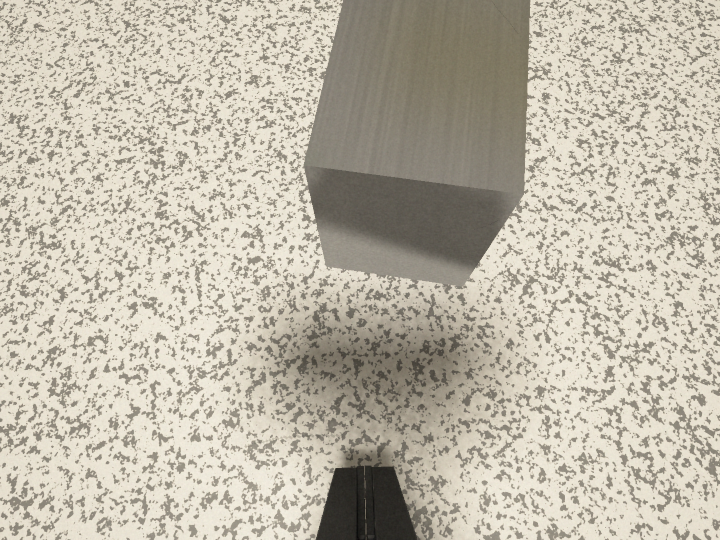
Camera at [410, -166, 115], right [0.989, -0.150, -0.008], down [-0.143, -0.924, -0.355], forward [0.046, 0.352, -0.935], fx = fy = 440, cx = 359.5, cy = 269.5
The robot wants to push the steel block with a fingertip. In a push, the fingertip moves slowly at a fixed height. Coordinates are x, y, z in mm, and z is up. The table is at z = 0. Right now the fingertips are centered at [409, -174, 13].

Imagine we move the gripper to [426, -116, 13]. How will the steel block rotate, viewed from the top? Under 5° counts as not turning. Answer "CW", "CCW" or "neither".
neither
